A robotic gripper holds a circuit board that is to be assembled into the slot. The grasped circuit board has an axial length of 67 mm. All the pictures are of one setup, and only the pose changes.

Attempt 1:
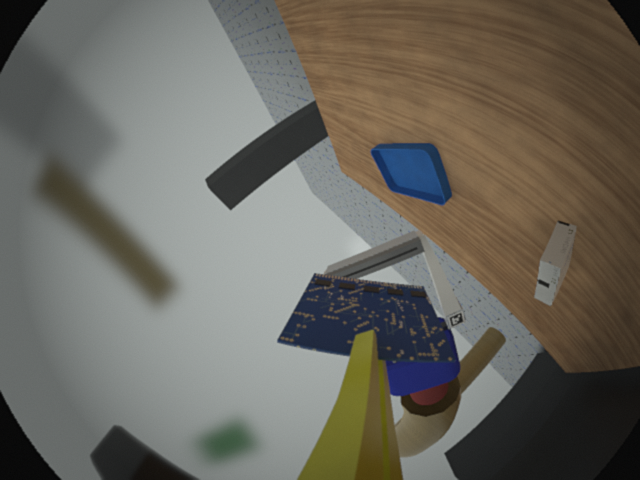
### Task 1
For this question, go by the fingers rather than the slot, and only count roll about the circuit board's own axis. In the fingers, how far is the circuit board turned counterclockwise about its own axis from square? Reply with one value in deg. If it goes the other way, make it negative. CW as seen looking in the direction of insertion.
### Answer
-31
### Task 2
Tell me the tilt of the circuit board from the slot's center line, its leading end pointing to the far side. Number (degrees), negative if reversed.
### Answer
3
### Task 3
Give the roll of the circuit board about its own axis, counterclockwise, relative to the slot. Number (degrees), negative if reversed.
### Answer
-31
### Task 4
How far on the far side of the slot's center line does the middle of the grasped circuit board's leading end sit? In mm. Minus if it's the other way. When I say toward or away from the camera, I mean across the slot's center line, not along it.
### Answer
-2
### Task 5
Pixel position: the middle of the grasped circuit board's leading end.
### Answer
(369, 281)
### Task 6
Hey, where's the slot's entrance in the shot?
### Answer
(372, 266)
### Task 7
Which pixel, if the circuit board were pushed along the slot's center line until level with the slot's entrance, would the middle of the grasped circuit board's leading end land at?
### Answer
(369, 263)

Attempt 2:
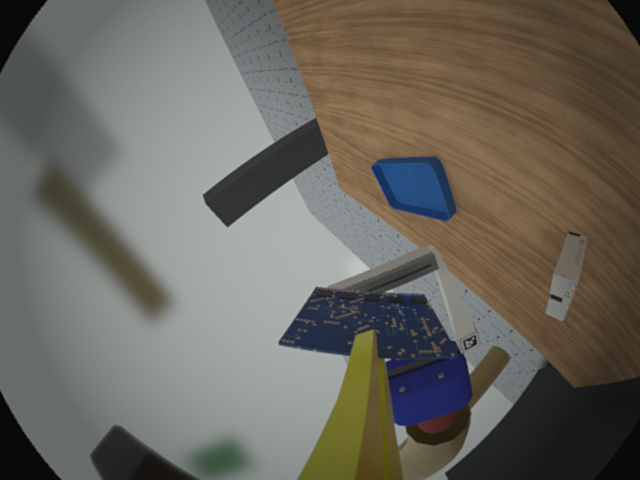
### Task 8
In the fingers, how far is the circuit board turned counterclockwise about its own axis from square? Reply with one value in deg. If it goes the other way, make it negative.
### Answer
-28
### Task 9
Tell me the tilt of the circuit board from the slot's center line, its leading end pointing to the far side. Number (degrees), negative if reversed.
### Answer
5
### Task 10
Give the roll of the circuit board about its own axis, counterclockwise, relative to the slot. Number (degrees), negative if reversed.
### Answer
-27
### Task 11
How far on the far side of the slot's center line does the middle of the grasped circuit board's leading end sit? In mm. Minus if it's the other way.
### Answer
2
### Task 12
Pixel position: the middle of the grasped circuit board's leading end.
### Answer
(370, 292)
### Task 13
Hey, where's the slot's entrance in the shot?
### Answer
(380, 286)
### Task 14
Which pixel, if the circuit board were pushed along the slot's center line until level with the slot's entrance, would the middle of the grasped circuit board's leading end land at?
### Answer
(370, 290)

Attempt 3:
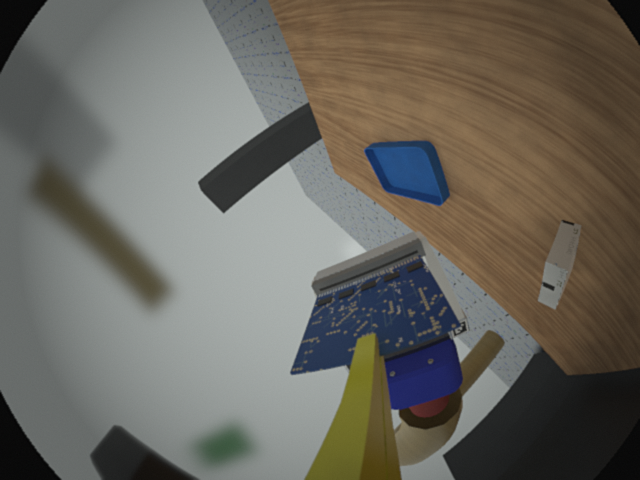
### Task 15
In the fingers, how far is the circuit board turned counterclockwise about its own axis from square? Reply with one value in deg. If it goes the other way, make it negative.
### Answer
0
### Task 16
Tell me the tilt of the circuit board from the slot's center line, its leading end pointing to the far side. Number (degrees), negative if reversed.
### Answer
0
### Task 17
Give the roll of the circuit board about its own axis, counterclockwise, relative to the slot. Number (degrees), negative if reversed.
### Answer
0
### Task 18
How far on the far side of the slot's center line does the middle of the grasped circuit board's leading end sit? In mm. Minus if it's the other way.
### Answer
0
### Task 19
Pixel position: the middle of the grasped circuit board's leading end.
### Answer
(367, 277)
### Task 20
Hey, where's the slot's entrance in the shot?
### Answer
(367, 272)
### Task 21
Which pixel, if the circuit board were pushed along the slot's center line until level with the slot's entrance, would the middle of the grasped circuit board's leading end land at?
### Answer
(367, 272)

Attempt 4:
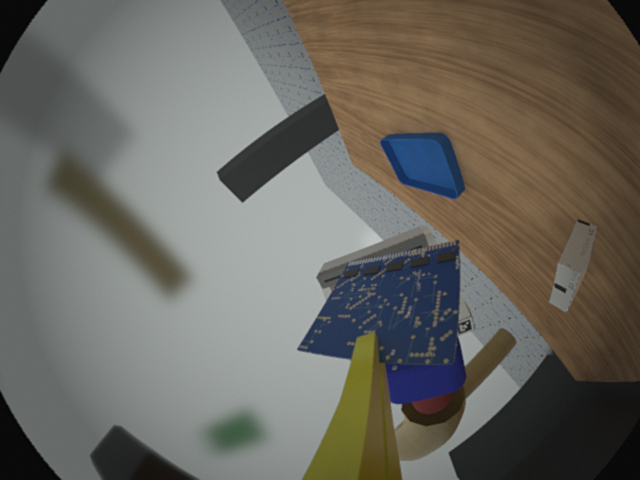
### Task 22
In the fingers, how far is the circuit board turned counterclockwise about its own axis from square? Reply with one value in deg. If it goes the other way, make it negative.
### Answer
-1
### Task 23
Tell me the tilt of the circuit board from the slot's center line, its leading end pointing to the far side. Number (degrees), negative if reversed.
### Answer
-16
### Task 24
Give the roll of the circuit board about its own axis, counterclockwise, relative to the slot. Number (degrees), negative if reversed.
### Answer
0
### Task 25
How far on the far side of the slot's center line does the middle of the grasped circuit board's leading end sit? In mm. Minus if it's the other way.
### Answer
-14
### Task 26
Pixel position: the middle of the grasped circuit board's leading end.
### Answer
(399, 253)
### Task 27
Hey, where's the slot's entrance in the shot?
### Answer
(371, 265)
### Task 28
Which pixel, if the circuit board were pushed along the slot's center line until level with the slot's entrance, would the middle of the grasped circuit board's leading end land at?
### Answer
(397, 244)

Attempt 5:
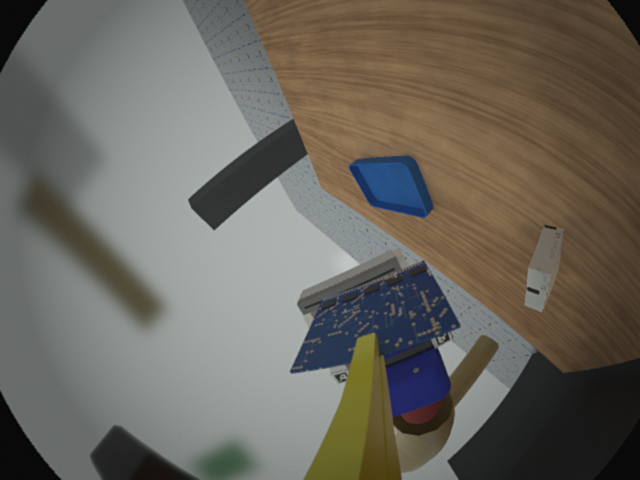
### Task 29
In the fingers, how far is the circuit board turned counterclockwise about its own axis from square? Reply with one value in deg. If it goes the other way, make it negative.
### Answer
0
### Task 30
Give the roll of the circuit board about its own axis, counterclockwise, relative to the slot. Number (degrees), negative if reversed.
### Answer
-2
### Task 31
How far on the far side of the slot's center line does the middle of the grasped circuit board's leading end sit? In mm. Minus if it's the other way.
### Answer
-10
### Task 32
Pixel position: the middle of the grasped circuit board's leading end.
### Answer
(371, 282)
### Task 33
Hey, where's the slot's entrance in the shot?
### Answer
(348, 290)
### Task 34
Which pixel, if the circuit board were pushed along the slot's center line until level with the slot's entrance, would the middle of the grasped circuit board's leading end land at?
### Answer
(370, 274)

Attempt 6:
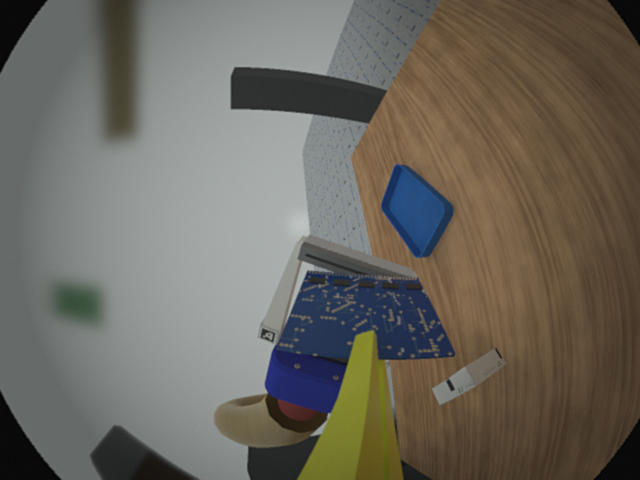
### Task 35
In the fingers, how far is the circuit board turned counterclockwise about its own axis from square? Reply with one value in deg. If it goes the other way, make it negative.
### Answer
-29
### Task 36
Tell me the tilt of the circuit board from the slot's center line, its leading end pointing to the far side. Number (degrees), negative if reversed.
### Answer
-1
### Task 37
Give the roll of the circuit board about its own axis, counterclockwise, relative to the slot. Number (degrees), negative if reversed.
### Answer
15
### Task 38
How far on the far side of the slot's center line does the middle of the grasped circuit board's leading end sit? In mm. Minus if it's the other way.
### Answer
1
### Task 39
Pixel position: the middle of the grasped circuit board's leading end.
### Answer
(363, 275)
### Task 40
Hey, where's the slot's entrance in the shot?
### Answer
(359, 272)
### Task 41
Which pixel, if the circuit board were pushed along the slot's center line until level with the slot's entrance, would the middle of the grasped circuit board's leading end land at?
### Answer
(363, 274)

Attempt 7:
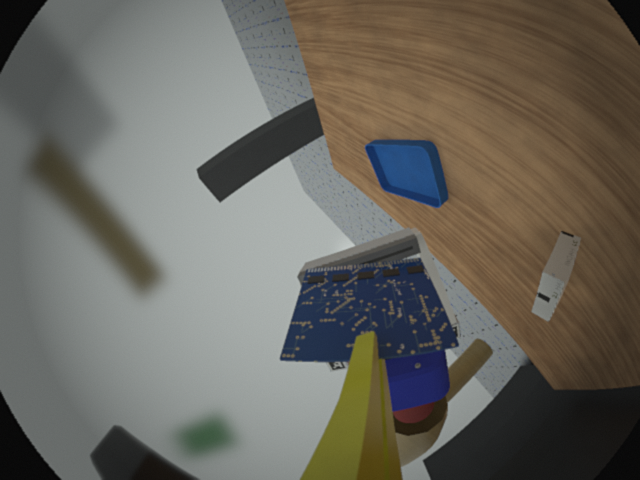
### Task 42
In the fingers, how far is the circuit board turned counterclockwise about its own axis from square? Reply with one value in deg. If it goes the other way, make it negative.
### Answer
-19
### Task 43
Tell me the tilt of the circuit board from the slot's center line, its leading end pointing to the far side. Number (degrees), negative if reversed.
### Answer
-8
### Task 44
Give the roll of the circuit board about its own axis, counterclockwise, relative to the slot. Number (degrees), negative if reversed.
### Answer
-14
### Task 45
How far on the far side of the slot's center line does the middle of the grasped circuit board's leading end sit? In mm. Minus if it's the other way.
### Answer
-1
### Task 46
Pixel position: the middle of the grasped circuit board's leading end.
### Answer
(363, 264)
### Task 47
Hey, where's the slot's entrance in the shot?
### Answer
(357, 266)
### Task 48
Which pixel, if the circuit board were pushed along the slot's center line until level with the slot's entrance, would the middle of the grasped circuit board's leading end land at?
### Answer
(363, 264)

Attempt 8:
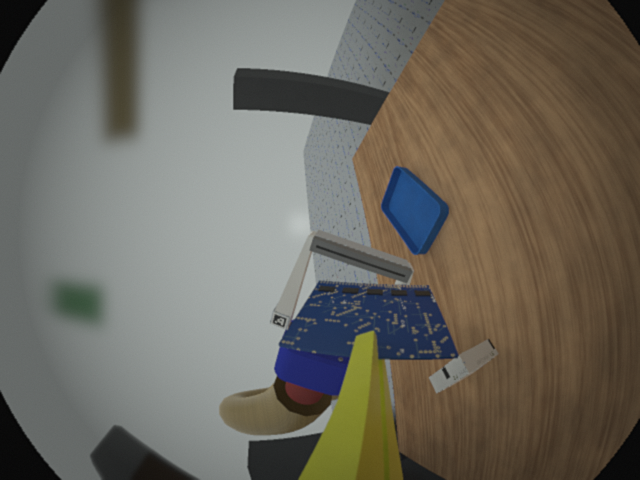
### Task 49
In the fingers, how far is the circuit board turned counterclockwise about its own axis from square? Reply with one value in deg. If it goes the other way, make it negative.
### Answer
-25
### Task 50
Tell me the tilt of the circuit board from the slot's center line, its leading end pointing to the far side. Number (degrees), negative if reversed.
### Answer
5
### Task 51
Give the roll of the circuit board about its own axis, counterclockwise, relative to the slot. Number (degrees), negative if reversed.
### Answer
19
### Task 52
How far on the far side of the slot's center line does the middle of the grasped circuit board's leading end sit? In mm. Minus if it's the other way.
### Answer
4
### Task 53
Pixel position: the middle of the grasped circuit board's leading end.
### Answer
(373, 284)
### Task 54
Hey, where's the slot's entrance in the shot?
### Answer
(361, 261)
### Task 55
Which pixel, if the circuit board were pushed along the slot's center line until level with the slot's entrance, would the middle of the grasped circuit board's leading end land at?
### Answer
(372, 266)
